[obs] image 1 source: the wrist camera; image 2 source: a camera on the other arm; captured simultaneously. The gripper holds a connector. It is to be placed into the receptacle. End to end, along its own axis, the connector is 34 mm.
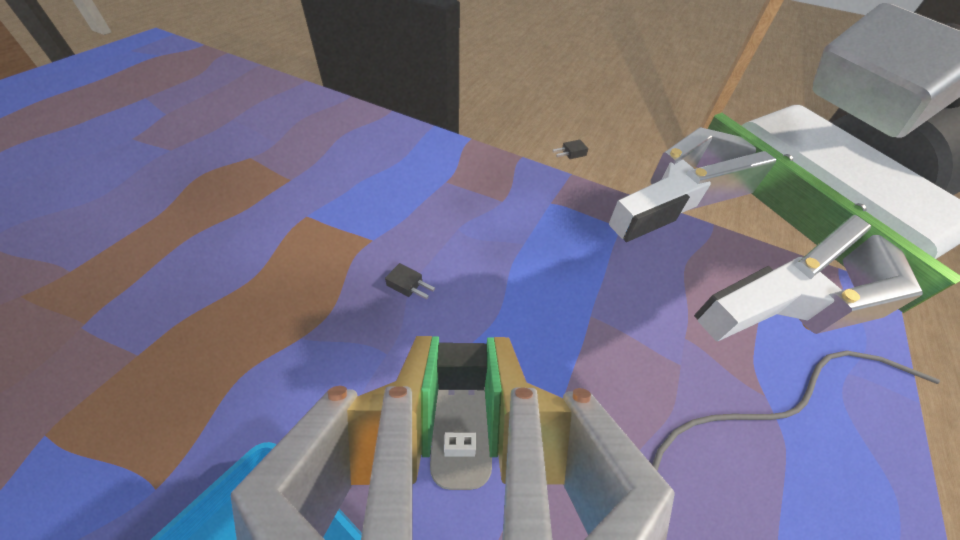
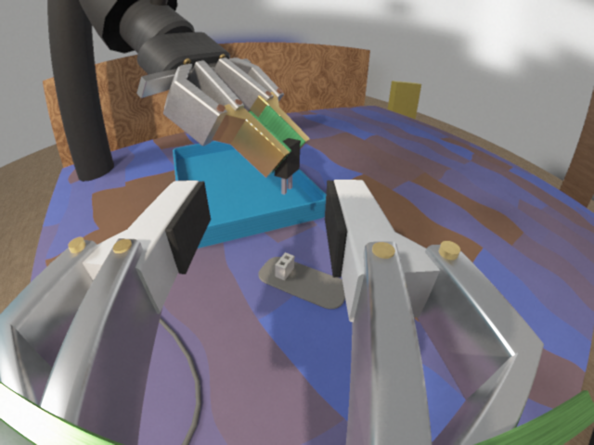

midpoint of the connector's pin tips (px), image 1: (461,392)
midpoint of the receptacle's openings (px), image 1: (460,440)
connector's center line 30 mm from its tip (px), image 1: (462,359)
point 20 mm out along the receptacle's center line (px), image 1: (460,428)
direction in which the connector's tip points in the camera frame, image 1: [-0.06, 0.63, 0.77]
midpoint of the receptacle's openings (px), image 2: (285,260)
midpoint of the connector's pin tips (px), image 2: (287,190)
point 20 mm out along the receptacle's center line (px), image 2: (285,241)
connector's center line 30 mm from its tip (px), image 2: (287,148)
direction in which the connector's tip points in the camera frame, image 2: [-0.03, 0.81, 0.59]
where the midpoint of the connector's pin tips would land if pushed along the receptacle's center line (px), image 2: (285,260)
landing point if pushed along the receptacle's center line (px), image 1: (460,439)

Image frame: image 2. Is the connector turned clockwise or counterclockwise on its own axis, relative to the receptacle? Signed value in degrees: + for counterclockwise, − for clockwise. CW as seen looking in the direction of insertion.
0.0

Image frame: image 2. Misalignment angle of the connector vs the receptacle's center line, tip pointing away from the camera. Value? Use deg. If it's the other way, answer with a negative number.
-0.2

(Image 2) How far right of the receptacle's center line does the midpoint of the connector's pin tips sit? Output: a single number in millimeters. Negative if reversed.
0.5

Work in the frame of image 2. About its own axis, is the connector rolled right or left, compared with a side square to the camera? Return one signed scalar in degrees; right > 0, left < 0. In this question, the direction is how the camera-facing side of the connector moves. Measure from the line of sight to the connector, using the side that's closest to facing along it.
-28.2

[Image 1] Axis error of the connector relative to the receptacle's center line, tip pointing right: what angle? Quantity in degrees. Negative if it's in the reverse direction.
0.0
